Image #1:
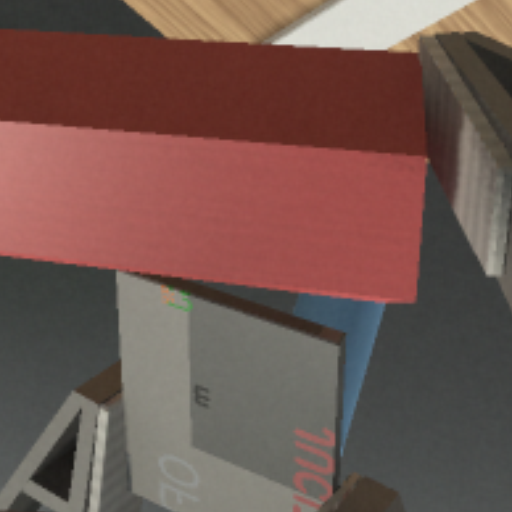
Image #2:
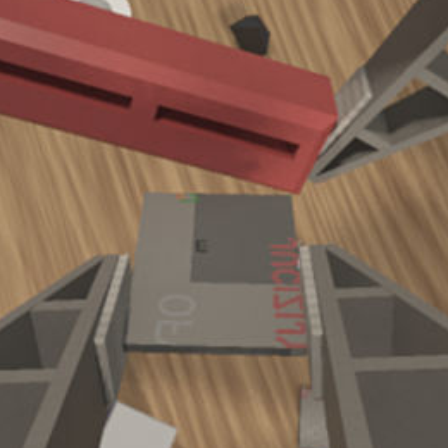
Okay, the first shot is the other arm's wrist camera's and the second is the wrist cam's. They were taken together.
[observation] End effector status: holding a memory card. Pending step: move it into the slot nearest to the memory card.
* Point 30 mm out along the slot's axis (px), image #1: (216, 484)
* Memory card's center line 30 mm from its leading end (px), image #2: (214, 338)
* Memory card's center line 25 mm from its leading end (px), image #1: (226, 482)
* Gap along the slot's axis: 10.7 mm
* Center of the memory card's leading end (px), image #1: (225, 298)
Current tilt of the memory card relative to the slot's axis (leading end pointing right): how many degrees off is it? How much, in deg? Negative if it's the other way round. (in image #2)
0.0
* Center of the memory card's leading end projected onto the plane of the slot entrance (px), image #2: (218, 159)
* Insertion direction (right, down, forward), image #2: [0.03, -0.64, 0.77]
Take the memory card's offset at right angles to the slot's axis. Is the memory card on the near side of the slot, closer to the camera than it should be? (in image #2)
No
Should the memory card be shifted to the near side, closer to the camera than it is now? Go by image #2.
Yes
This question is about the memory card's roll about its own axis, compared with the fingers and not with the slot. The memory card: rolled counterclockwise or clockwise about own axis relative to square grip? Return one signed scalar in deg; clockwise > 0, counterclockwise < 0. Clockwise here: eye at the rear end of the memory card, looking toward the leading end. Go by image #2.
5.4
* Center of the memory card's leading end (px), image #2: (217, 197)
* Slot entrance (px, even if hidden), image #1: (213, 244)
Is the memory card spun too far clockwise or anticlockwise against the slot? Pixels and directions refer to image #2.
anticlockwise
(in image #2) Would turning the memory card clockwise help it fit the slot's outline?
Yes.
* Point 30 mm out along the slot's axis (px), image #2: (226, 252)
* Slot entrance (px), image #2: (227, 133)
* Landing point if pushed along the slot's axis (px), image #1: (224, 209)
